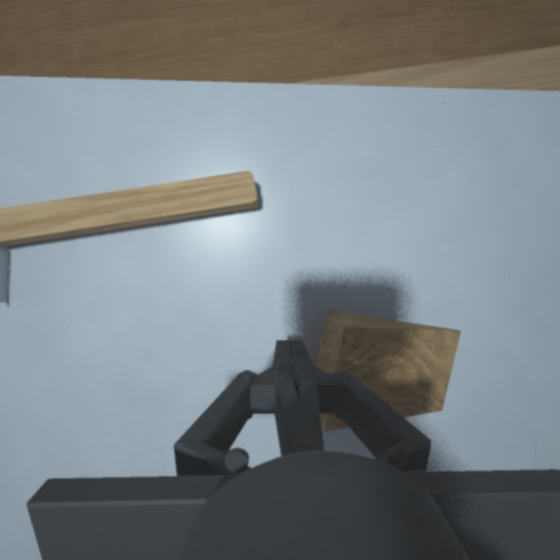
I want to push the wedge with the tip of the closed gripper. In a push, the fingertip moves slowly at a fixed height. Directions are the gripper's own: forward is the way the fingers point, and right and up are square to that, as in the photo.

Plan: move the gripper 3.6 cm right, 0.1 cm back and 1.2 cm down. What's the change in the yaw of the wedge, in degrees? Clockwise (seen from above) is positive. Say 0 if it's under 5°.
0

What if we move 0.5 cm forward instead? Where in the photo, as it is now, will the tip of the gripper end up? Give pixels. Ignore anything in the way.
[288, 346]

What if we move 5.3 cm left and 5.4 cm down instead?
[201, 432]
